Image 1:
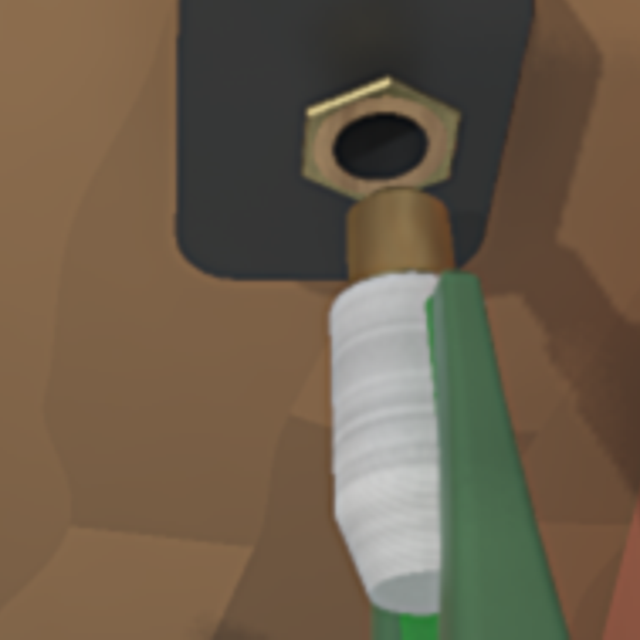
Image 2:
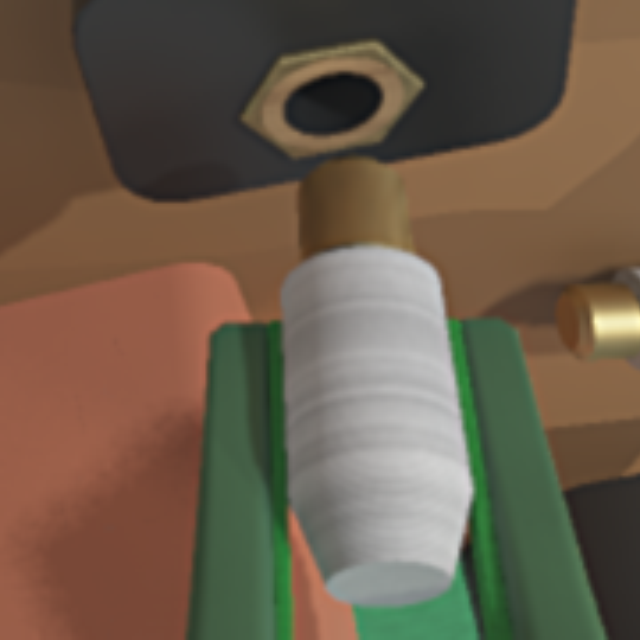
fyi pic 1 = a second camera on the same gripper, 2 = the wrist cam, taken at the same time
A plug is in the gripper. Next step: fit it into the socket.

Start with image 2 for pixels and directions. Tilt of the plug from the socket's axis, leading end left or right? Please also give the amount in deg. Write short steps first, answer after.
Leading end at [349, 177]
30 mm back along its center line: [375, 449]
If it were straight, that would be at [414, 447]
The difference has a component of 37.8 px left
At about 10.15 px/mm, that's 37.8 / 10.15 = 3.7 mm
Its back end leans asin(3.7 / 30) = 7° that way, so its leading end points right
=> right, 7°
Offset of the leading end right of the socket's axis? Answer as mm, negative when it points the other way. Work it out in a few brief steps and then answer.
Leading end at [349, 177], socket at [333, 104]
Gap along the axis ≈ 9.8 mm
Pushed straight in, it lands at [333, 109]
Its miss has a component of 1.2 px left
Scale that way ≈ 7.85 px/mm
Offset = 1.2 / 7.85 = 0.2 mm
=> -0.2
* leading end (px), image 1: [396, 206]
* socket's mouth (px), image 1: [380, 147]
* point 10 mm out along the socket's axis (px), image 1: [388, 207]
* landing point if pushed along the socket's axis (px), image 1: [388, 147]
